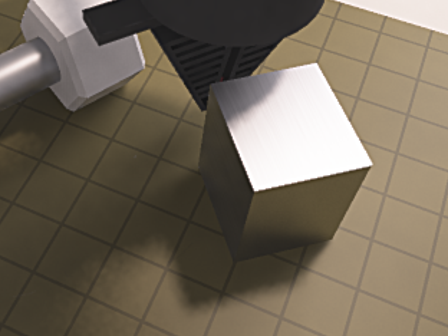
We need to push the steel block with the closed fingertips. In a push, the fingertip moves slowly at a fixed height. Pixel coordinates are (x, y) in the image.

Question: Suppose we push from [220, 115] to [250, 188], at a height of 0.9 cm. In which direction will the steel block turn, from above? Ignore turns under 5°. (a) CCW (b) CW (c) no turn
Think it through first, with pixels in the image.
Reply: In the image, it goes mostly down.
The center of mass is at [274, 165]. Projected to the push's height, it's at [265, 191].
The push's line passes left of the center of mass.
Pushing down, left of the center of mass, turns it counterclockwise.
Answer: a
